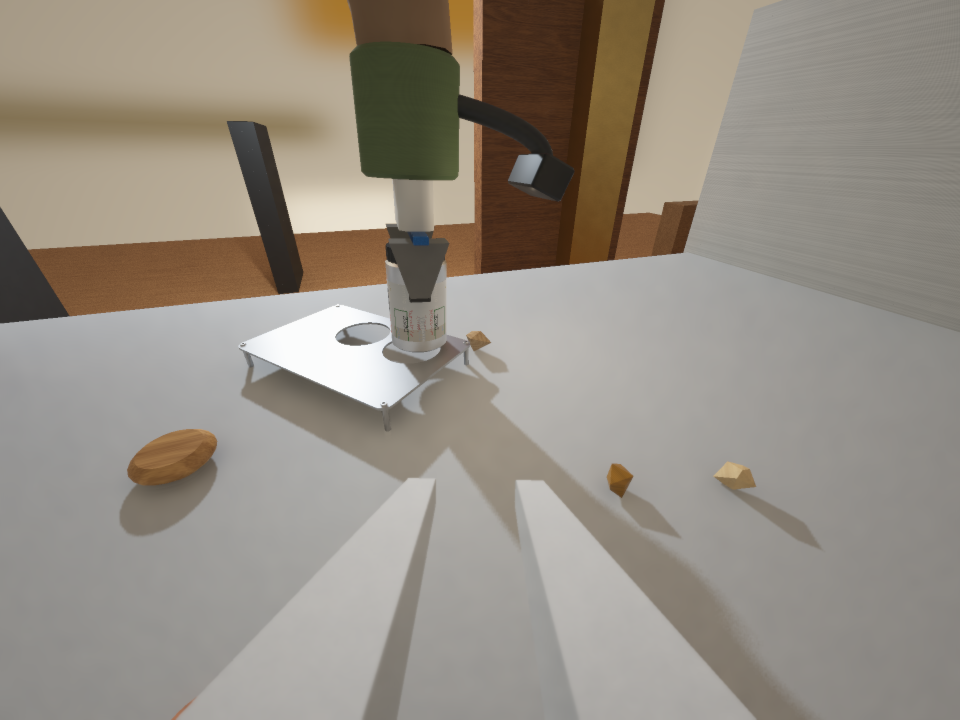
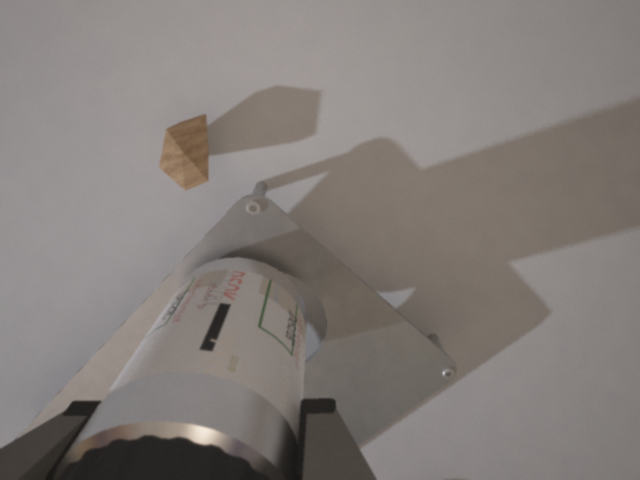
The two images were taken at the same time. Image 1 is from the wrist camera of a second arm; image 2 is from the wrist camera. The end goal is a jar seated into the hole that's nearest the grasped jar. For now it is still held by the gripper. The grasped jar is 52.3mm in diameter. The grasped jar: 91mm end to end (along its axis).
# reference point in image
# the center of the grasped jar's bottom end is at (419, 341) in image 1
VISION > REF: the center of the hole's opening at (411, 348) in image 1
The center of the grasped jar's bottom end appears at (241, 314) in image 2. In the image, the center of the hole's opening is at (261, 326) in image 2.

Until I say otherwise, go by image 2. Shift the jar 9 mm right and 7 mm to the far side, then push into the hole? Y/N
No. Tilt the jar's tail end 2 deg right and 2 deg to the far side, pivoting on its leading end. Then make that move, and slide it straight in.
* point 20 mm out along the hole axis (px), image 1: (409, 329)
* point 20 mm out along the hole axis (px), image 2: (255, 359)
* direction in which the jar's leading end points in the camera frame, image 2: [0.00, -0.38, 0.93]
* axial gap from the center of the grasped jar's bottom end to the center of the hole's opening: 4 mm
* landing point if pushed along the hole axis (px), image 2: (243, 309)
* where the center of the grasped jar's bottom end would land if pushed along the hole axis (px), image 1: (419, 344)
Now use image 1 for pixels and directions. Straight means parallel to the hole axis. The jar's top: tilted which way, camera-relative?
Away from the camera.
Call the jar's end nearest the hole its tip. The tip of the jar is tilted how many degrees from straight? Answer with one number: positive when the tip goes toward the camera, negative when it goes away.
+2°
